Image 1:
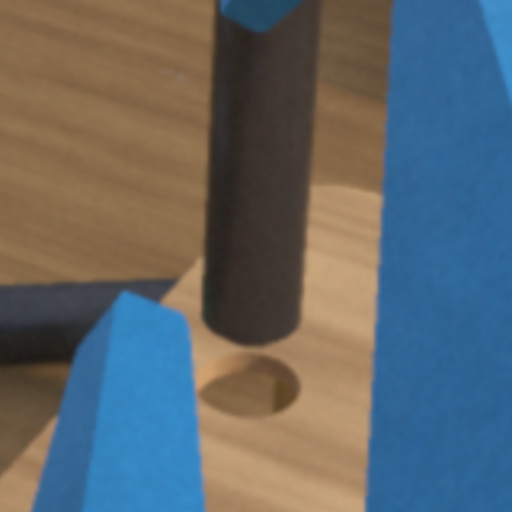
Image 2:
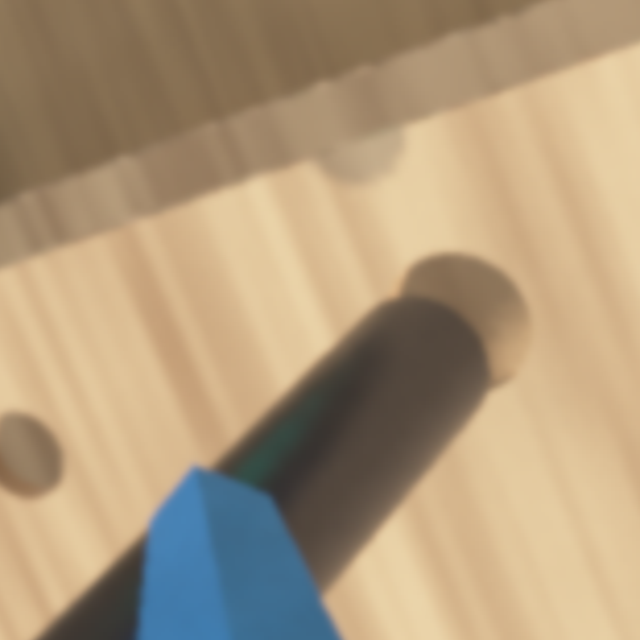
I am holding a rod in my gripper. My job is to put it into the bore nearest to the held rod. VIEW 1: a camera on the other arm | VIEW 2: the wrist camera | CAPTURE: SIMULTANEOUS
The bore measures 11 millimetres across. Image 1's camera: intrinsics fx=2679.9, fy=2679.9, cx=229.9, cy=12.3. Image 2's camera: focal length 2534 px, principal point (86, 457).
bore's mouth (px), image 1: (248, 384)
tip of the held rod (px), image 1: (250, 324)
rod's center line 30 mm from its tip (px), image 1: (264, 76)
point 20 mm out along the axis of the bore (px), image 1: (256, 227)
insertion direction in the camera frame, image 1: [-0.04, 0.86, 0.50]
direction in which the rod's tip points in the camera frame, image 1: [-0.04, 0.86, 0.50]
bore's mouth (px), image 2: (458, 324)
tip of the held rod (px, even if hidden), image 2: (423, 360)
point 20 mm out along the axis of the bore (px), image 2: (362, 428)
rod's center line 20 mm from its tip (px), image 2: (320, 473)
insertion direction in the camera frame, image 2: [0.43, -0.38, 0.82]
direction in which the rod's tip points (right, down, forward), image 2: [0.43, -0.38, 0.82]
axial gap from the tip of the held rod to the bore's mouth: 7.8 mm
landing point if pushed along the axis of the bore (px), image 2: (458, 322)
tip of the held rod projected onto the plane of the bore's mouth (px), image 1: (247, 383)
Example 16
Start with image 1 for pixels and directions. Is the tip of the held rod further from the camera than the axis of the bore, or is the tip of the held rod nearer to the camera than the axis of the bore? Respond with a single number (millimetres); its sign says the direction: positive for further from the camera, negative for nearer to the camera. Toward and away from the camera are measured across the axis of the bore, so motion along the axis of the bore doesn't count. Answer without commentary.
0.1
